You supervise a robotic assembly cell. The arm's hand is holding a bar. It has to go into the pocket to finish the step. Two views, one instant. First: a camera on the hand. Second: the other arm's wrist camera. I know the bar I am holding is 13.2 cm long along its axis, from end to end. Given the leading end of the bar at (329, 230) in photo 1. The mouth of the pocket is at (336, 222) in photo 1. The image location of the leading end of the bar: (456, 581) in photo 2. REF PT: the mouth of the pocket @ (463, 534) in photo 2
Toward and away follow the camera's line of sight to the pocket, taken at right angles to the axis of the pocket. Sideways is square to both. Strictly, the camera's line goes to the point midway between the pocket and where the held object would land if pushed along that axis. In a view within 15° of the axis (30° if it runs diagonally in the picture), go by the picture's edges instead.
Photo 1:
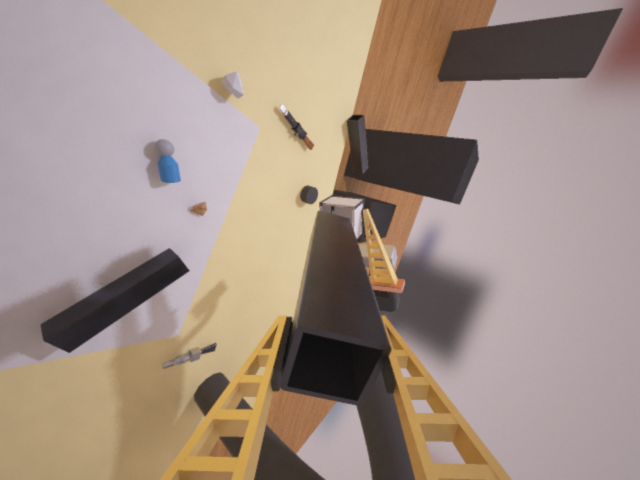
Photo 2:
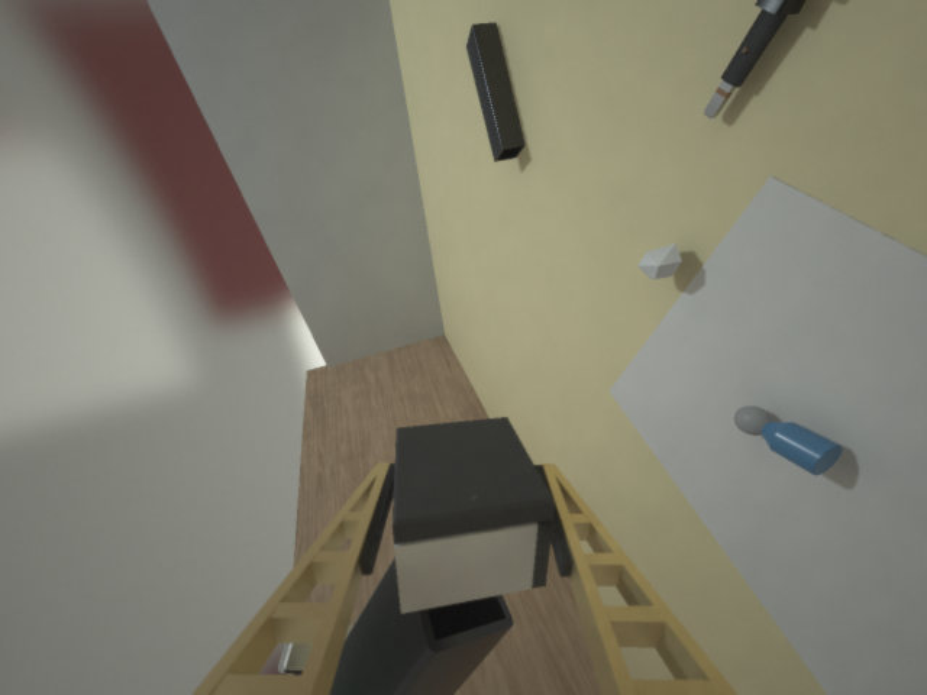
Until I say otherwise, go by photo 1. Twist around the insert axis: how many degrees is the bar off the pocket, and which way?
16.4°, clockwise
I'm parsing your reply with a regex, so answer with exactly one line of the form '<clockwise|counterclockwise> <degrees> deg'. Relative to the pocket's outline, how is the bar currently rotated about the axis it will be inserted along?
clockwise 16.4 deg
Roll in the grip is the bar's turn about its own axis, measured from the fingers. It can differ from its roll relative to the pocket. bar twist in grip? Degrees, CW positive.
+16.4°
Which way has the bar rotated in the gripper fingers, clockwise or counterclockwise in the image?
Clockwise
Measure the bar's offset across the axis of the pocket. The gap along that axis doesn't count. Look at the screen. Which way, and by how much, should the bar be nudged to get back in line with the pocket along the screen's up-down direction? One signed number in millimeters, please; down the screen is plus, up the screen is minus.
-1.7 mm
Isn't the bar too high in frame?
No
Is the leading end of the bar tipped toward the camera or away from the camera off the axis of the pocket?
Away
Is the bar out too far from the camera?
No
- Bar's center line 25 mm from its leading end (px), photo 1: (330, 241)
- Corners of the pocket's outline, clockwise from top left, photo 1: (321, 205), (352, 208), (351, 239), (322, 234)
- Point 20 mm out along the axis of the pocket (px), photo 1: (326, 230)
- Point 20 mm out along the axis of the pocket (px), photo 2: (463, 582)
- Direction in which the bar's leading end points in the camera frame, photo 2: [0.45, -0.84, -0.30]
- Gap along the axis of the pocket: 18.7 mm
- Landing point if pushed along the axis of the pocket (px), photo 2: (455, 536)
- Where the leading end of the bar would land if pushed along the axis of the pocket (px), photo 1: (338, 222)
